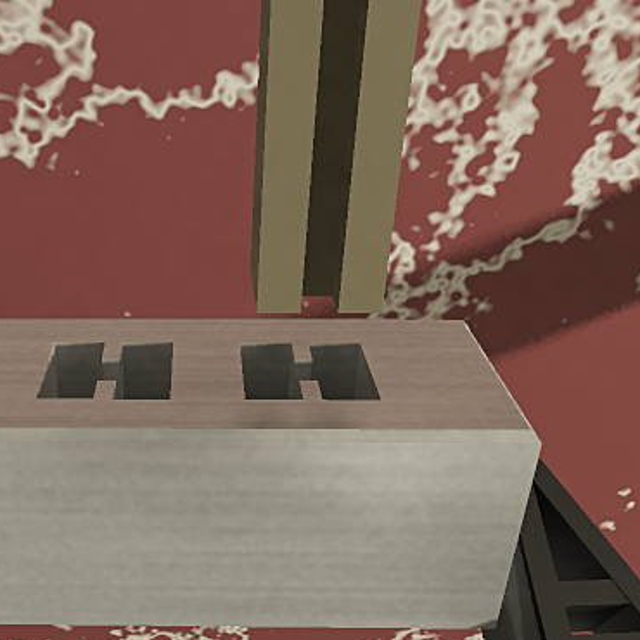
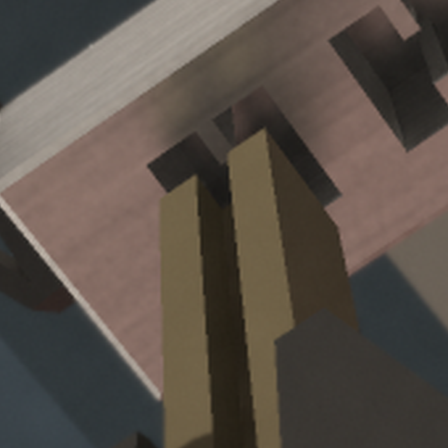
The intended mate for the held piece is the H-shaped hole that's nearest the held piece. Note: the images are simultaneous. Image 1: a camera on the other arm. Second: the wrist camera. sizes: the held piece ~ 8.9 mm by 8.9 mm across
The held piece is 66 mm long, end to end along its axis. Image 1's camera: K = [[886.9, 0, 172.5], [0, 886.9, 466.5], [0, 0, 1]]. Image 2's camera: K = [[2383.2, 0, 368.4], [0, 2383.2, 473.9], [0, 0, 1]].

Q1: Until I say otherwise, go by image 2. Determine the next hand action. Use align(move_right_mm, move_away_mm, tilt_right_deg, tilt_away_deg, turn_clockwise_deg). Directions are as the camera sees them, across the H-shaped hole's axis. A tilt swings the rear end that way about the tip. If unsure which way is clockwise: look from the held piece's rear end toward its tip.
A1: align(0.0, 0.0, 0, 0, 0)
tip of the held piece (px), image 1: (312, 290)
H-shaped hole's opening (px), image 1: (306, 369)
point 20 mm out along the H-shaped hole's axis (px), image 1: (327, 103)
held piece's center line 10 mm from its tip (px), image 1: (323, 153)
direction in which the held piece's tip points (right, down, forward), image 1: [0.01, 0.84, 0.54]
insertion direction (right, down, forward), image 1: [0.01, 0.84, 0.54]
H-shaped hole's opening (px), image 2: (244, 180)
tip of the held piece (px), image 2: (248, 213)
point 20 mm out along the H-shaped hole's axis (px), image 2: (257, 286)
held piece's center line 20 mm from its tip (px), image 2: (262, 328)
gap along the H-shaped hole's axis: 6.7 mm
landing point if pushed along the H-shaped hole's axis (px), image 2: (244, 180)
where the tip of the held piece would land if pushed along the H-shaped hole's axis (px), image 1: (306, 369)
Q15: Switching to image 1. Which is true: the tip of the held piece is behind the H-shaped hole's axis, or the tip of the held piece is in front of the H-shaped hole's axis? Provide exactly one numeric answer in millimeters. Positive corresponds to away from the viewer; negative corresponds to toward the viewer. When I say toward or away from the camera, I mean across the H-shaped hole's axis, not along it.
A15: 0.0
